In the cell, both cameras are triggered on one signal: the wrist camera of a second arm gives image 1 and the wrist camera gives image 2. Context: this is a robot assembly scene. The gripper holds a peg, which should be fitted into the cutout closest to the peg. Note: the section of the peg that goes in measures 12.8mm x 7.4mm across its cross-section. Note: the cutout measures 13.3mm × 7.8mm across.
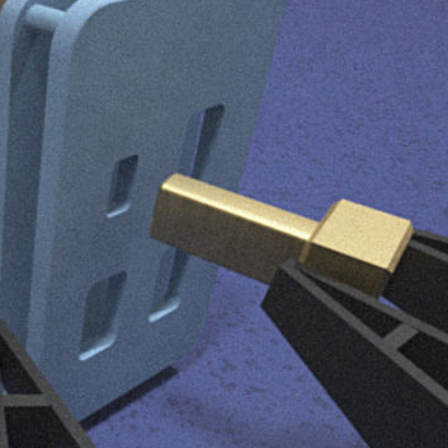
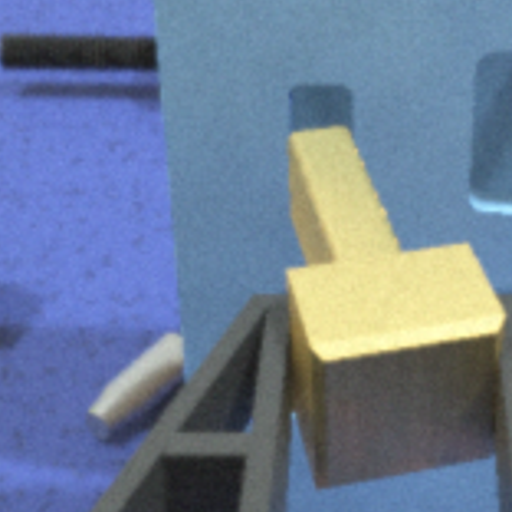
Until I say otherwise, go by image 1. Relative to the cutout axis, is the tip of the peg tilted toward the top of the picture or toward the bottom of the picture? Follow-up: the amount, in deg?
down, 5.1 degrees

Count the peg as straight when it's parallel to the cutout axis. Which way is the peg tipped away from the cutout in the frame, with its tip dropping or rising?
dropping

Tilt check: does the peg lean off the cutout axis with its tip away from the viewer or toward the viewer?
toward

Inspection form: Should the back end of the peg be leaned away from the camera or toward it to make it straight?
The back end should be leaned 13.9° toward the camera.
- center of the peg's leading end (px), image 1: [159, 204]
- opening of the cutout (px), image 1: [122, 186]
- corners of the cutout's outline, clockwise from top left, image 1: [113, 162], [139, 152], [130, 208], [105, 219]
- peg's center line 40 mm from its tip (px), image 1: [373, 284]
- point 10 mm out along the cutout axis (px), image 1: [160, 204]
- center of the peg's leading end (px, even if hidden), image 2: [318, 172]
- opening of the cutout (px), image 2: [321, 132]
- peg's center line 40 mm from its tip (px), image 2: [405, 399]
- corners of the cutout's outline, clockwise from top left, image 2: [289, 83], [353, 84], [353, 179], [291, 178]
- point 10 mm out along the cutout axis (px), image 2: [317, 172]
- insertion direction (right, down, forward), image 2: [0.00, -0.51, 0.86]
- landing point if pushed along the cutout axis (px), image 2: [322, 133]
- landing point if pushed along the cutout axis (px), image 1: [122, 186]

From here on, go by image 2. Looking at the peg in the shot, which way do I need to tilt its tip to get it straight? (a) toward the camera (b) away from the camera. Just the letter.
b

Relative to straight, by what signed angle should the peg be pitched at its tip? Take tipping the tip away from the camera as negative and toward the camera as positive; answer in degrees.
-1.6°

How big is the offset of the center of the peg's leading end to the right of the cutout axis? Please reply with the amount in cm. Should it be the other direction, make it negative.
0.00
